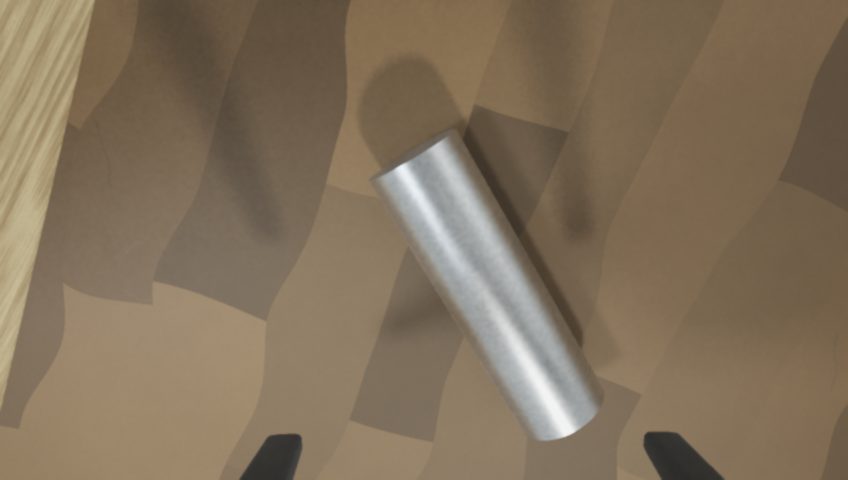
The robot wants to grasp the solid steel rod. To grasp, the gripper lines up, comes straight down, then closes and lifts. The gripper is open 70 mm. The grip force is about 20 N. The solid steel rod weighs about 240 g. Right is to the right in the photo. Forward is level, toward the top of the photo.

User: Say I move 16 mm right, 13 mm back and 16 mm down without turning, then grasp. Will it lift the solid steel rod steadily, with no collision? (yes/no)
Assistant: no

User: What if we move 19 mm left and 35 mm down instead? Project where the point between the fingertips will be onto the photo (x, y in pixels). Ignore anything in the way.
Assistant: (389, 367)
